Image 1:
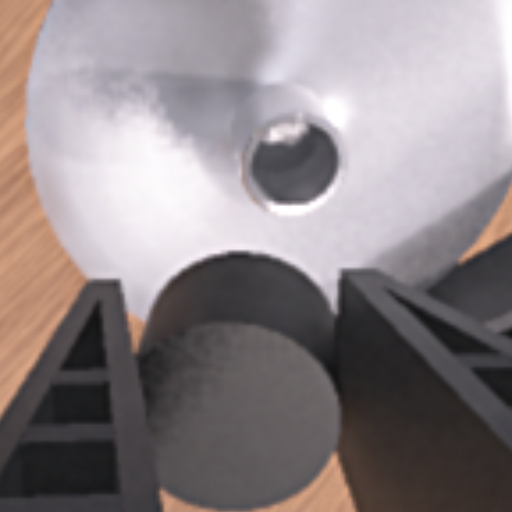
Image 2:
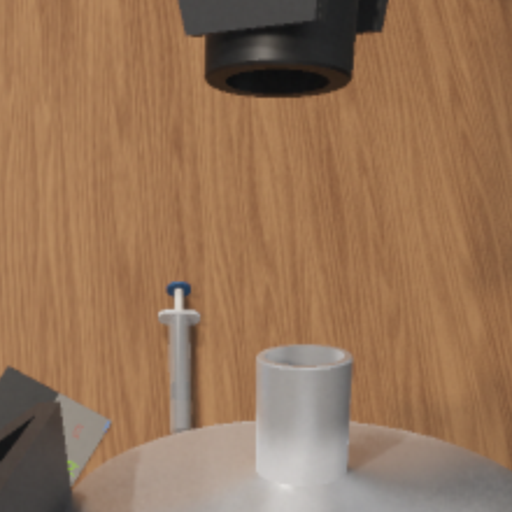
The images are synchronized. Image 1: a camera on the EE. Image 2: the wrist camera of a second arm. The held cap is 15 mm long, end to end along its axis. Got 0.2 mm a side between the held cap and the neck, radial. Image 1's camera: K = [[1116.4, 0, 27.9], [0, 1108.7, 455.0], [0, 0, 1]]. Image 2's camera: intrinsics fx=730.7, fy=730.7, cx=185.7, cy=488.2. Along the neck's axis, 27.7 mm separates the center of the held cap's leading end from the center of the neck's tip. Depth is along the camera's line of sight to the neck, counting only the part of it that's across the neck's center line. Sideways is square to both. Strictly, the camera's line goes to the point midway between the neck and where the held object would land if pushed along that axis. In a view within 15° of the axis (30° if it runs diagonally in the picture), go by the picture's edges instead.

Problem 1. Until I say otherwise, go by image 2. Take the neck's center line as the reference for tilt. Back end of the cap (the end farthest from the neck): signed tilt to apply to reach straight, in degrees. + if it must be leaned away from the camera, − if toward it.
-8°
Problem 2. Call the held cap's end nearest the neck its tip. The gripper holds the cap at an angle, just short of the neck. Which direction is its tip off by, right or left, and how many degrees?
Left, 3 degrees
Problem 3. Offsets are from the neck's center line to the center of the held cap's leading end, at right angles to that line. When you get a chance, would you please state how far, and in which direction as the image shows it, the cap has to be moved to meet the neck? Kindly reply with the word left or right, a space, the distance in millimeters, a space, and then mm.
right 4 mm
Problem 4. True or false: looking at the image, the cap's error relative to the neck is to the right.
False
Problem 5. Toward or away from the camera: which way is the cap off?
Away from the camera
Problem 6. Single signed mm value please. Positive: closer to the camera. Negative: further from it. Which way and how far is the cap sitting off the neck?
-10
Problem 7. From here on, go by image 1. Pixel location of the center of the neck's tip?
(294, 165)
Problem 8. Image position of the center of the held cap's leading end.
(240, 339)
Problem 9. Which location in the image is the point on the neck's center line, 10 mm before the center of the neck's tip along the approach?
(308, 194)
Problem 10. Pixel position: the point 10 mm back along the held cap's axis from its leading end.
(231, 393)
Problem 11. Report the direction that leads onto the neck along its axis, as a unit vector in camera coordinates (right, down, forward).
[0.08, -0.50, 0.86]
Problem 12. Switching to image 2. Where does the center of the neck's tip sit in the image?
(304, 355)
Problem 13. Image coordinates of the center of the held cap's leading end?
(277, 82)
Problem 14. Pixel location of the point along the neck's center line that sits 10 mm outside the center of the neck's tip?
(307, 262)
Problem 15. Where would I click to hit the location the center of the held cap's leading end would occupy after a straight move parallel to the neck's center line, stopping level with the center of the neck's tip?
(274, 336)
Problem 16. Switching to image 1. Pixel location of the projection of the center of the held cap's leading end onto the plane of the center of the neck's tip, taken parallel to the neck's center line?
(217, 231)
